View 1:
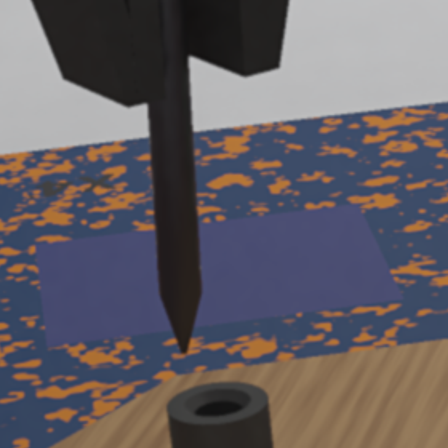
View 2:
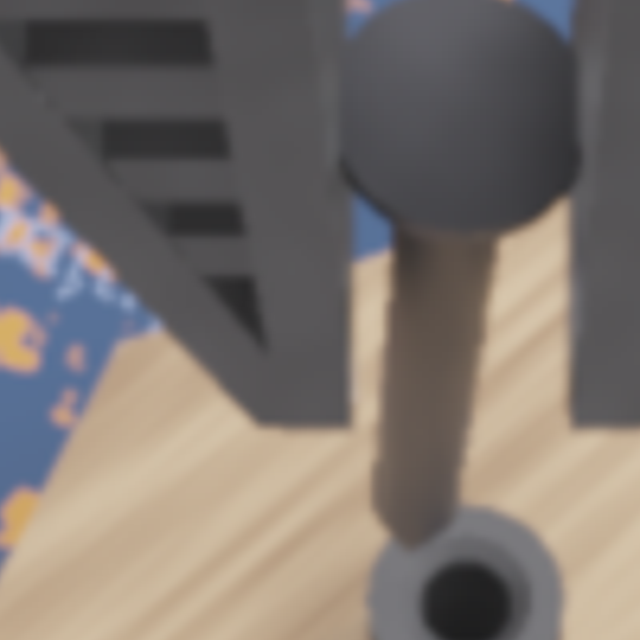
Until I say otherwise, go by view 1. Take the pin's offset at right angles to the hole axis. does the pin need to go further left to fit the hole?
no
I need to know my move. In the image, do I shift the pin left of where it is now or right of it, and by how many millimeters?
Right of it, 2.7 mm
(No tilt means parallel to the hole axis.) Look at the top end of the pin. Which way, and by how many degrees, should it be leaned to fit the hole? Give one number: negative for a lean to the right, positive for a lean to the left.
+3°
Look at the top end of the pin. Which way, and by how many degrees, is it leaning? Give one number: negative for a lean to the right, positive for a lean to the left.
-3°
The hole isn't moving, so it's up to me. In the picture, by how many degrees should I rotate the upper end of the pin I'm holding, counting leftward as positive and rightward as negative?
3°
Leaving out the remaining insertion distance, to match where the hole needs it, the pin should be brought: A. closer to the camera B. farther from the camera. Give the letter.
B
